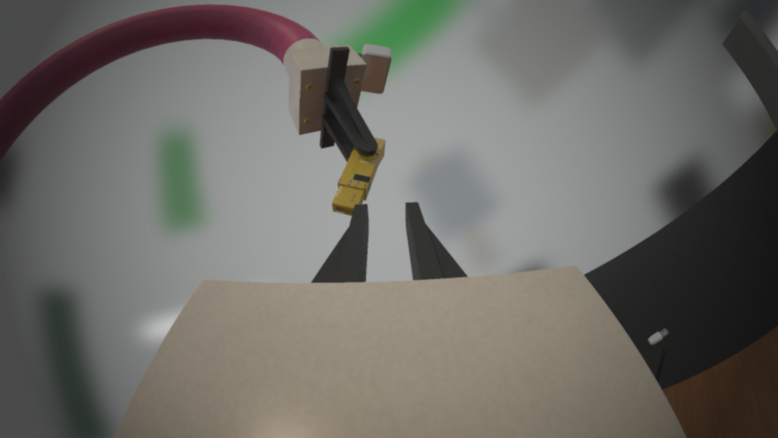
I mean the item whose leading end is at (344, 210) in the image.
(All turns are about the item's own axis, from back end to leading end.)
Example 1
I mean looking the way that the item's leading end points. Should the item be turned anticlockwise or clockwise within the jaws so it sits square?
Anticlockwise
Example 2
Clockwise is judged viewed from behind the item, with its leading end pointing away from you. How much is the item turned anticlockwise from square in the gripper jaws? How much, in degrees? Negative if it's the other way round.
-10
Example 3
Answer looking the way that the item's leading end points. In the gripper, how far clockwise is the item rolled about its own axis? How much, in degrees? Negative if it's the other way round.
+10
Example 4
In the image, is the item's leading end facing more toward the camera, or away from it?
Toward
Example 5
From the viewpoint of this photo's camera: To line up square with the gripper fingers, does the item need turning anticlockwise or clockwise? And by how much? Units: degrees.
Clockwise, 10°
